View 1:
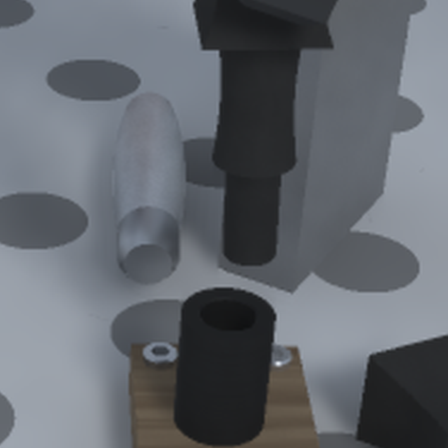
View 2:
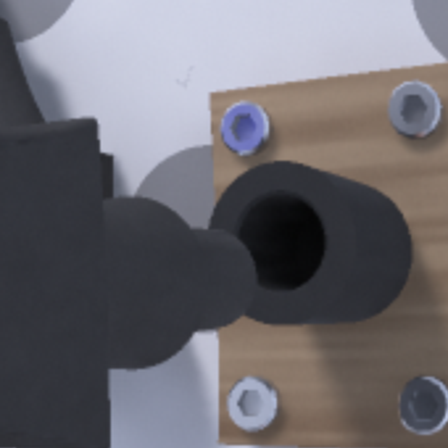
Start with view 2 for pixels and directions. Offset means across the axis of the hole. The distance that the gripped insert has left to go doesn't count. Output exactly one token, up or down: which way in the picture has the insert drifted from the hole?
down

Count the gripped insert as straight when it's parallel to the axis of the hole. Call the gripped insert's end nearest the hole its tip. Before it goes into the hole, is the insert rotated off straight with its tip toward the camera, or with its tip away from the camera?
It's rotated with its tip away from the camera.

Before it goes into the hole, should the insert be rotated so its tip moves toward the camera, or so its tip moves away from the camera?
It should be rotated so its tip moves toward the camera.

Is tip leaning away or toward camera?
away

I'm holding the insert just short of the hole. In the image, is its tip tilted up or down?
Up

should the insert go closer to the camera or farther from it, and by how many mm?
closer to the camera, 2.7 mm
